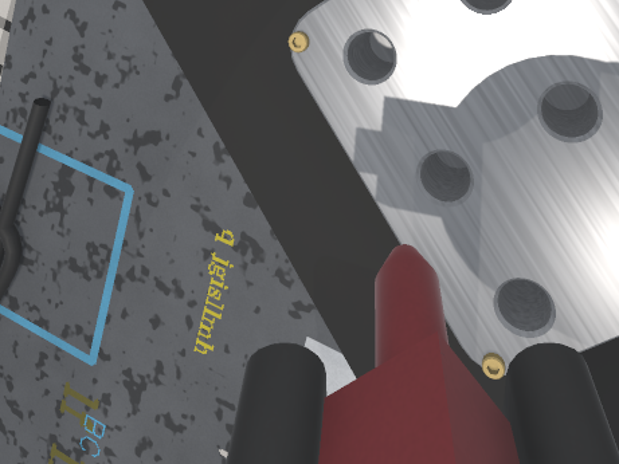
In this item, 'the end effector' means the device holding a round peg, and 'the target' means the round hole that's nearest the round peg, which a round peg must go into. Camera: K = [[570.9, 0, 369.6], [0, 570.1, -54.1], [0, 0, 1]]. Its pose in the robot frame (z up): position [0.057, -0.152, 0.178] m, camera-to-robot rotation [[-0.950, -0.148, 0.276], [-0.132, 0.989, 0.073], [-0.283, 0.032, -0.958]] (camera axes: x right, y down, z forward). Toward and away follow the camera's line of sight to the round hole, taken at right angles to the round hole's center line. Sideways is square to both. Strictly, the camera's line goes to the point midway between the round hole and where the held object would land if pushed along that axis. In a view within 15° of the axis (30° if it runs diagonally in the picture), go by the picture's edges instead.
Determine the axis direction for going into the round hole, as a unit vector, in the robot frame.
[0.00, 0.00, -1.00]
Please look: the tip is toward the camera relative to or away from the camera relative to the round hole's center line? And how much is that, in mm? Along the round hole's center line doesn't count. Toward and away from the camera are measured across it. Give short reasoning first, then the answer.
Tip at x=404, y=257, round hole at x=444, y=178
Gap along the axis ≈ 33.8 mm
Pushed straight in, it lands at x=435, y=181
Its miss has a component of 6.5 px away from the camera
Scale that way ≈ 3.84 px/mm
Offset = 6.5 / 3.84 = 1.7 mm
So: Away, 1.7 mm
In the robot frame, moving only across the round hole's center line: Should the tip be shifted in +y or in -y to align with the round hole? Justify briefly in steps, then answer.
Move right ≈ 1.7 mm, along [-0.98, 0.21, 0.00]
Move away from the camera ≈ -1.7 mm, along [0.21, 0.98, 0.00]
y: 1.7 × 0.21 + -1.7 × 0.98 = -1.3 mm
So: -y
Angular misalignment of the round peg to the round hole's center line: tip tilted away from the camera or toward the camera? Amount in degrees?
Toward, 3°
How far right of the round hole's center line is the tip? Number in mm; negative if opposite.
-1.7
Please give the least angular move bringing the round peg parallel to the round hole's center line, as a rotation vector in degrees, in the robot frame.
[7, 17, 0]
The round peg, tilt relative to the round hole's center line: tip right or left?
Left
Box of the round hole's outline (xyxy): [419, 153, 469, 203]
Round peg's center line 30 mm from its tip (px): x=417, y=413
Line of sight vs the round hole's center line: 25°
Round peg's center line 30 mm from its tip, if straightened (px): x=356, y=376
